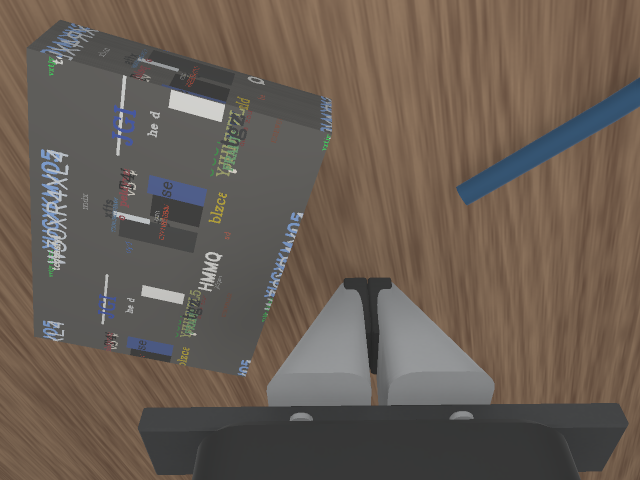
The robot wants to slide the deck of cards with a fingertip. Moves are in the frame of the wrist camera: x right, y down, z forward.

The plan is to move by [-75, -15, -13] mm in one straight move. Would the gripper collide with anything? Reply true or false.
true
